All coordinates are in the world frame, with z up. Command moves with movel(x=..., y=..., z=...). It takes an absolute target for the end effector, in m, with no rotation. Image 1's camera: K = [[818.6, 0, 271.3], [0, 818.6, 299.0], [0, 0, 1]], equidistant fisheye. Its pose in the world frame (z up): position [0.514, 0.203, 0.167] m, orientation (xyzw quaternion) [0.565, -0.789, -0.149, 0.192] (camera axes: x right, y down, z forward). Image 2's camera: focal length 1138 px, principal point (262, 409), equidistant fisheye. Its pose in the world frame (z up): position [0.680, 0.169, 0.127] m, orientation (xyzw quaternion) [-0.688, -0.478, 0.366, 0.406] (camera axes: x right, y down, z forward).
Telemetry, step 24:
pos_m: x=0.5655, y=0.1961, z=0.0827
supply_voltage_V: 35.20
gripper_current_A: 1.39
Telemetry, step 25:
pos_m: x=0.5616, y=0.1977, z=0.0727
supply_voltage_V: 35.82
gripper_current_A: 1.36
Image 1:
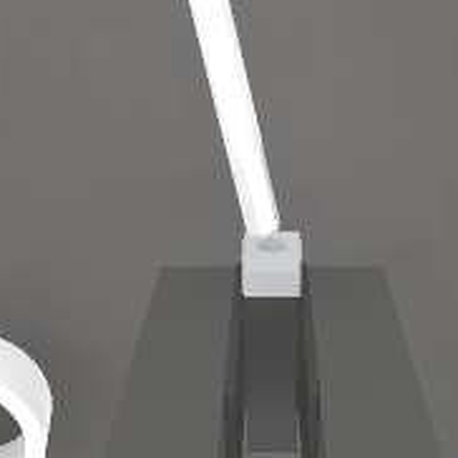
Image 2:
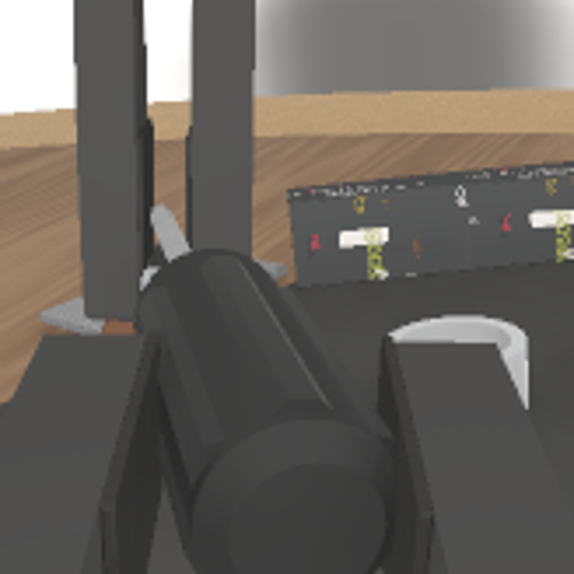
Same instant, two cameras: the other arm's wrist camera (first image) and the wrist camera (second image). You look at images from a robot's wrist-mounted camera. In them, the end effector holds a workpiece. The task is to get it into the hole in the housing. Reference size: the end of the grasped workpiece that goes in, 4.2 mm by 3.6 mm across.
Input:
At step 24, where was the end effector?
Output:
x=0.5655, y=0.1961, z=0.0827
